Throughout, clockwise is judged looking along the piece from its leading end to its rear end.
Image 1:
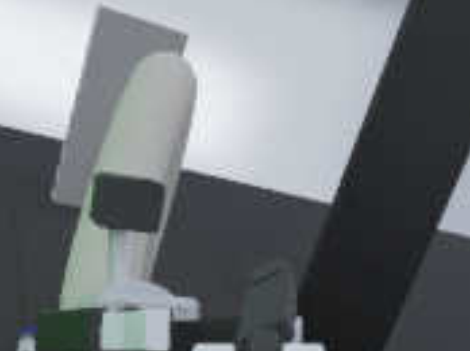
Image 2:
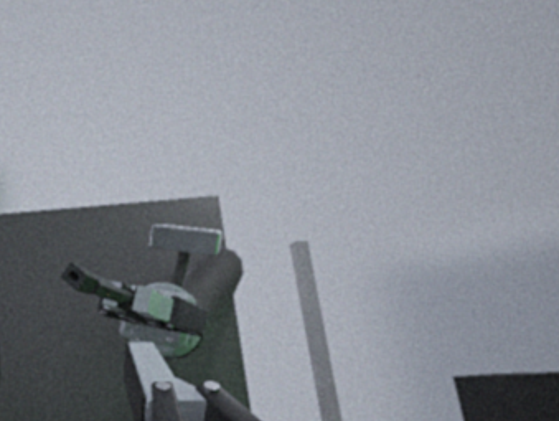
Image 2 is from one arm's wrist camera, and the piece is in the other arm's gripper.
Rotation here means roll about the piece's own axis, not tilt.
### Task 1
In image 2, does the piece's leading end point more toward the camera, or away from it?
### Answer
Toward

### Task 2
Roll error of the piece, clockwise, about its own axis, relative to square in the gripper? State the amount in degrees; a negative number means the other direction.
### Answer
+27.6
